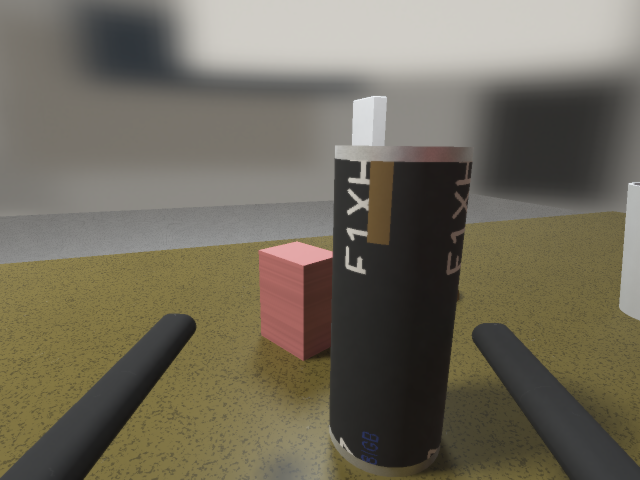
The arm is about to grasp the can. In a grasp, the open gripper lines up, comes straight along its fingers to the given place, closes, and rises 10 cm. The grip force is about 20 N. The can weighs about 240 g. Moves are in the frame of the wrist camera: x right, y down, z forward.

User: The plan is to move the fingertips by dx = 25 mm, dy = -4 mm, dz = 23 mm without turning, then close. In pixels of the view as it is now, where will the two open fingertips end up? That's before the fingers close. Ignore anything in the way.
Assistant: (269, 304) and (505, 310)

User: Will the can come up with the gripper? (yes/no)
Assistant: yes
